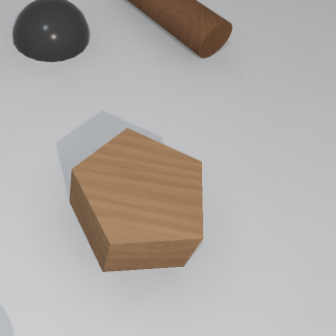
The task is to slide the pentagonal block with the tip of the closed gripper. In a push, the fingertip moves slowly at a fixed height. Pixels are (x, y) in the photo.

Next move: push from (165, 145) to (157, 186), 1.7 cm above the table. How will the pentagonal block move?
It slides, and turns clockwise by about 20° (seen from above).

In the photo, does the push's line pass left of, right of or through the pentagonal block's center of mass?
Right of it

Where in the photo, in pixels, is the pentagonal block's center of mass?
(136, 201)

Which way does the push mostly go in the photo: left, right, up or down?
down
